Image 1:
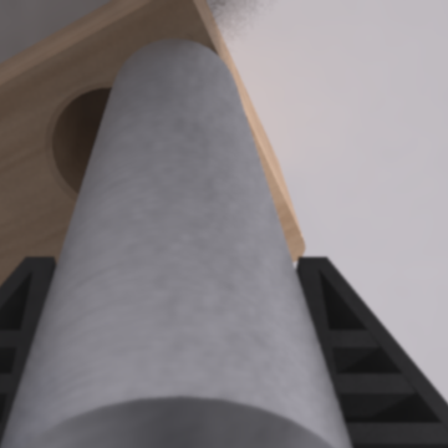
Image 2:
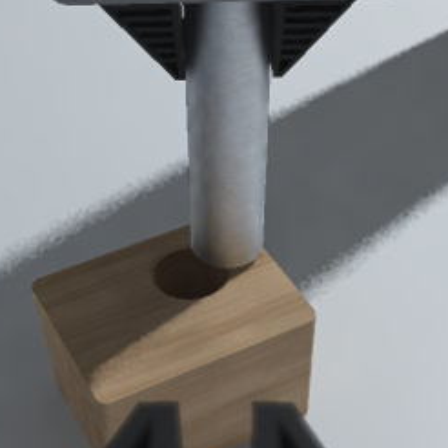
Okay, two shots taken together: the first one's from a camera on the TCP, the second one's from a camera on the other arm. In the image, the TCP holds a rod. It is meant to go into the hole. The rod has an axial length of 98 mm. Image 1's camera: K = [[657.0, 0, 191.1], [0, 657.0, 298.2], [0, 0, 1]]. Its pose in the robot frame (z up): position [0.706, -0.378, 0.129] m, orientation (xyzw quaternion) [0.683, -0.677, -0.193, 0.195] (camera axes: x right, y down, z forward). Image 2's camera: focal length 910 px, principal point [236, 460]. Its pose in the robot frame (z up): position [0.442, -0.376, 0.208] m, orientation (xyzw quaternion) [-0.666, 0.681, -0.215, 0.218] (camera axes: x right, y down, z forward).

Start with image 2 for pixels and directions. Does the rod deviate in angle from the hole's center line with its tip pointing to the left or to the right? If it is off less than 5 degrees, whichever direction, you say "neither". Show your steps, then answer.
Tip at [226, 248]
50 mm back along its center line: [227, 111]
If it were straight, that would be at [223, 111]
The difference has a component of 4.0 px to the right
At about 3.53 px/mm, that's 4.0 / 3.53 = 1.1 mm
Its rear end leans asin(1.1 / 50) = 1° that way, so its tip points to the left
So: neither

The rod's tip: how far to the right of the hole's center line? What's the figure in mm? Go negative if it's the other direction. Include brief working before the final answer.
Tip at [226, 248], hole at [190, 270]
Gap along the axis ≈ 0.4 mm
Pushed straight in, it lands at [226, 249]
Its miss has a component of 37.4 px to the right
Scale that way ≈ 3.08 px/mm
Offset = 37.4 / 3.08 = 12.1 mm
So: 12.1

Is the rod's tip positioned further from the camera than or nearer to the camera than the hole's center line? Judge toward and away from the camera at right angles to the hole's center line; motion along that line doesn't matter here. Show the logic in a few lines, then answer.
Image 2: tip at [226, 248], hole at [190, 270]
Image 1: tip at [175, 103], hole at [113, 152]
Let g be the gap along the axis, d the offset away from image 2's camera, and s the offset to the right in image 2
s ≈ 12.1 mm
In image 2 it looks 6.3 mm out along the axis: 0.74 g + 0.67 d - 0.02 s = 6.3
In image 1 it looks -12.0 mm out along the axis: 0.35 g - 0.88 d - 0.33 s = -12.0
Solving: g = 0.4 mm, d = 9.3 mm
So: Further
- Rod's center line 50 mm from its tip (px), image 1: [175, 218]
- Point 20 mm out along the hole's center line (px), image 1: [101, 193]
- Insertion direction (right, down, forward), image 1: [0.00, -0.53, 0.85]
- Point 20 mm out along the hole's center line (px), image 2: [187, 220]
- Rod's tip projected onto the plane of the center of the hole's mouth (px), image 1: [175, 102]

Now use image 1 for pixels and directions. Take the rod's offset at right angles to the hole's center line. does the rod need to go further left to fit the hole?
yes
